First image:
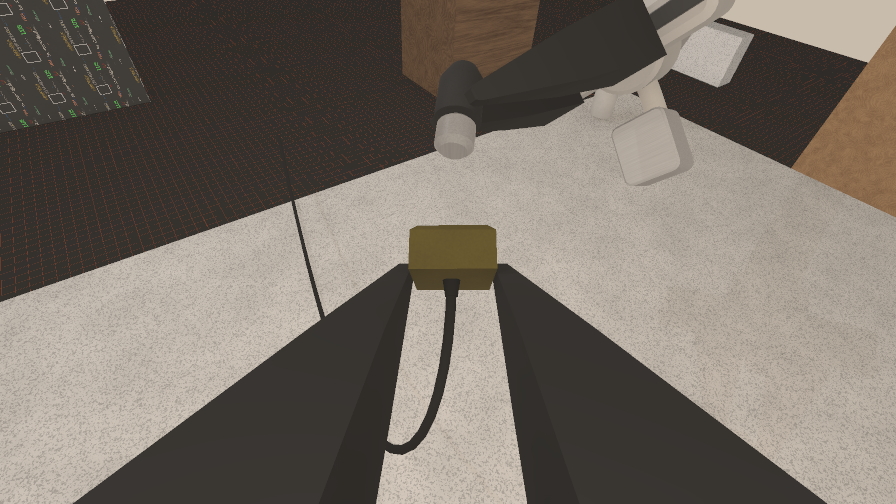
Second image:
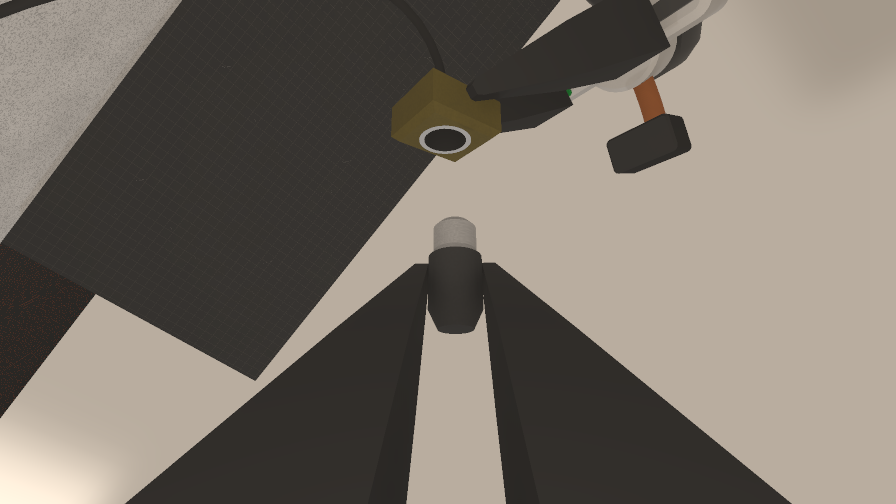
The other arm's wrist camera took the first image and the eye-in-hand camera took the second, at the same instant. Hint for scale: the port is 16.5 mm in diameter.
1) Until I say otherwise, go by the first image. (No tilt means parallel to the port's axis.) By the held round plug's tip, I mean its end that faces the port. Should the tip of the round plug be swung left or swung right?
It should be swung right.
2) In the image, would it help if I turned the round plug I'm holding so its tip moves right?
Yes
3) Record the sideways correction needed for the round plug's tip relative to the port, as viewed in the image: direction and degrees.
Right, 6°
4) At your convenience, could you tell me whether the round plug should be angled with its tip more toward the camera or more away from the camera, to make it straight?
Away
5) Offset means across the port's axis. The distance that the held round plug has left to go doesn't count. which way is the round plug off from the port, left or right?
right
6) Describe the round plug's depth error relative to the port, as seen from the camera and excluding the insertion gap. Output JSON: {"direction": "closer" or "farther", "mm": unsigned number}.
{"direction": "closer", "mm": 3.8}
